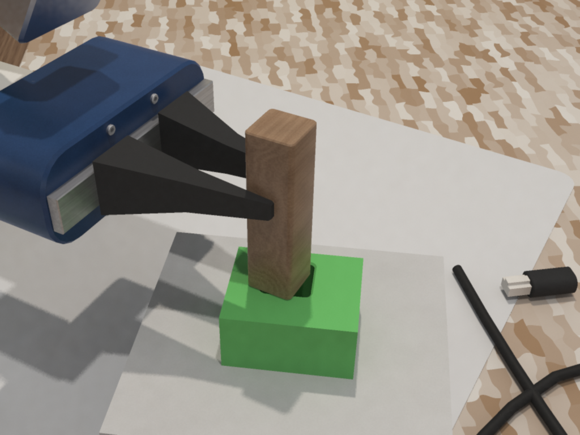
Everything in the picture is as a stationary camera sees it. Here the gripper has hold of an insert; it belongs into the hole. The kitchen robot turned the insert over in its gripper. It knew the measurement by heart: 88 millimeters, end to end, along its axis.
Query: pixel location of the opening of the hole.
[288, 277]

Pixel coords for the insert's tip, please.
[279, 279]

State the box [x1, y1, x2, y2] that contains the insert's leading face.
[248, 258, 310, 300]

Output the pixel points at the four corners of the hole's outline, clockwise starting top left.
[267, 259], [315, 263], [310, 296], [260, 291]

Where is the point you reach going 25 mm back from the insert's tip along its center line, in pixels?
[279, 240]

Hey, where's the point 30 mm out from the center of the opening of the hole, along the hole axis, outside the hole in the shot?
[289, 230]

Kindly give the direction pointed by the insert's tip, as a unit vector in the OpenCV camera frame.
[-0.02, 0.79, 0.61]

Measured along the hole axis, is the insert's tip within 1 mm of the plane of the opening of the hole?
yes

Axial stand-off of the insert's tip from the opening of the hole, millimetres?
0.2 mm

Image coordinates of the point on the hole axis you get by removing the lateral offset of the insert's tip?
[288, 277]

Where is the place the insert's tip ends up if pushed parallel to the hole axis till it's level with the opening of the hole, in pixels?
[279, 279]

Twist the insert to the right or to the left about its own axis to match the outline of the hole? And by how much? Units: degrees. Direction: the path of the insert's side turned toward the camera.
right, 21 degrees

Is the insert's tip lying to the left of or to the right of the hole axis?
left

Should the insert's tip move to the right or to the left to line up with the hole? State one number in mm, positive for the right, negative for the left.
4.4

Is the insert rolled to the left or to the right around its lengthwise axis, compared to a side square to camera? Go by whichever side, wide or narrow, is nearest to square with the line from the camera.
left

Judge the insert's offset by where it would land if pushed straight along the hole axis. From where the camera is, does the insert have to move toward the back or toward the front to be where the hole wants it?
back

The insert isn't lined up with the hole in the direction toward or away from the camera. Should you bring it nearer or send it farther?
Farther

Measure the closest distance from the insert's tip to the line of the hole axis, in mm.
4.7 mm
